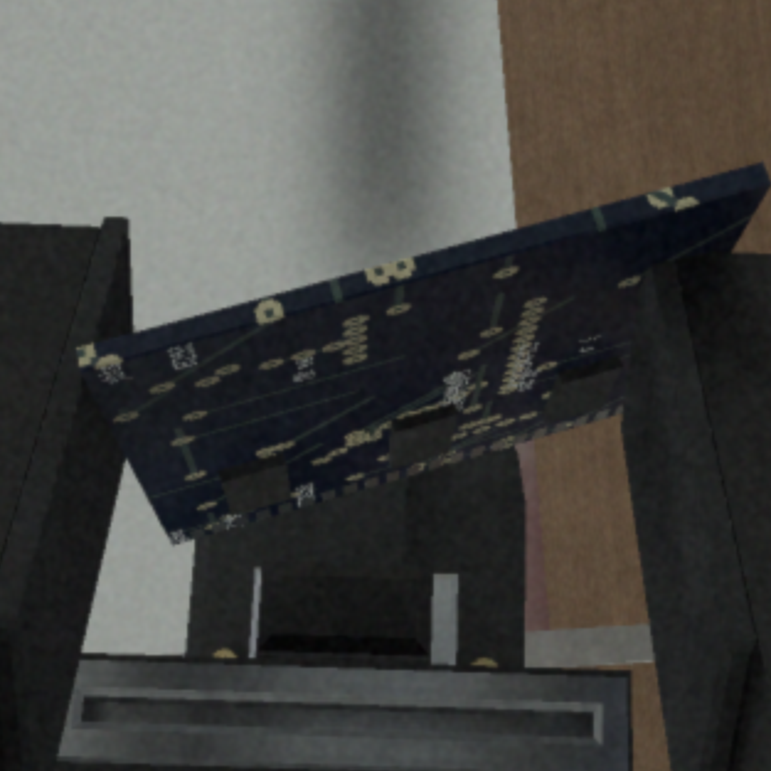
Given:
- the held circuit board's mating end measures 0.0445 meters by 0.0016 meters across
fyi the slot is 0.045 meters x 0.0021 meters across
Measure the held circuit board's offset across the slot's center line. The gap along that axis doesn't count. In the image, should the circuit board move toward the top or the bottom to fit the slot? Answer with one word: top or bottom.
bottom
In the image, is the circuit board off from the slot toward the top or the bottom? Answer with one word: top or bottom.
top
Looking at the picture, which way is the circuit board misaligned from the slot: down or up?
Up
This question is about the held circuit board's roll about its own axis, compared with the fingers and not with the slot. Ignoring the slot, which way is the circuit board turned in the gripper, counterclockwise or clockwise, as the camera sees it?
It's turned counterclockwise in the gripper.
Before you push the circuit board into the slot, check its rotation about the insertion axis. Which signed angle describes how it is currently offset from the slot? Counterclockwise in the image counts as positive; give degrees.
+18.4°
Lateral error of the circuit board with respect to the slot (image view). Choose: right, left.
Right
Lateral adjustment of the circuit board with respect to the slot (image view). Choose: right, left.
Left
